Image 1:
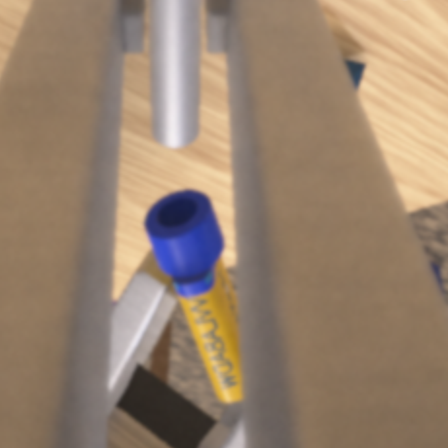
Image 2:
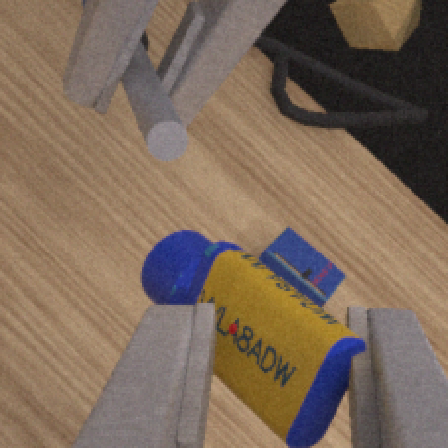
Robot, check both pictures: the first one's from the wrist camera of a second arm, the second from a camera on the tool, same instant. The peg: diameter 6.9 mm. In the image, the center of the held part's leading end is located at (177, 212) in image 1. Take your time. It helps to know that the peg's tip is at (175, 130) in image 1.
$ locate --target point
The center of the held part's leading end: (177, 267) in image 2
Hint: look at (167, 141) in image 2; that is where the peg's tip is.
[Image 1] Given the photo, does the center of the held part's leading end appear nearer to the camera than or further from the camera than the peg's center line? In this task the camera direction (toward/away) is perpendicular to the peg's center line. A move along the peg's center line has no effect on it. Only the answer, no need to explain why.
Further

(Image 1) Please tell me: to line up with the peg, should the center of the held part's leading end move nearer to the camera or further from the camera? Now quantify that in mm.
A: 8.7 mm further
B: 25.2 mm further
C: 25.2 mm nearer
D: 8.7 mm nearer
D

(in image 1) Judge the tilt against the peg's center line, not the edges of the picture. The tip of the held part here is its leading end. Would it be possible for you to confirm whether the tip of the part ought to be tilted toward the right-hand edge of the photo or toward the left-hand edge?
It ought to be tilted toward the right-hand edge.

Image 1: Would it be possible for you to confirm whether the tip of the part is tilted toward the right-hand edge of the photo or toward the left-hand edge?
It is tilted toward the left-hand edge.

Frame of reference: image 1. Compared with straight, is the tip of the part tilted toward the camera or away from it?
The tip is tilted 10° away from the camera.

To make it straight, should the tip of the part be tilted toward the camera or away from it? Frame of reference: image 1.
The tip should be tilted 10° toward the camera.

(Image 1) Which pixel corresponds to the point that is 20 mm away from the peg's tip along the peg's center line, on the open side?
(175, 229)

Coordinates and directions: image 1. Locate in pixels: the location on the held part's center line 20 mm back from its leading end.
(211, 303)

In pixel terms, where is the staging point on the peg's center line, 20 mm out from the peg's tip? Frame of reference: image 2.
(192, 196)

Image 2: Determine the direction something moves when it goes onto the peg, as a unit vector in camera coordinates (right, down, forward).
[-0.27, -0.60, 0.75]

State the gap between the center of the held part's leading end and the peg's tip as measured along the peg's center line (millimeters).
25.9

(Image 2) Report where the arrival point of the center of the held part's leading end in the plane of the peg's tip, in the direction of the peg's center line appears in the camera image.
(148, 187)

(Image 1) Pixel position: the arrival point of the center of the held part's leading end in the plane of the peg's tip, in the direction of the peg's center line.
(177, 90)

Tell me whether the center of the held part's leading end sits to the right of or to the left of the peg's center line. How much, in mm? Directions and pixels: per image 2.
5.9 mm left

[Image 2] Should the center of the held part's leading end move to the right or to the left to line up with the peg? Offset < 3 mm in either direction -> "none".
Right
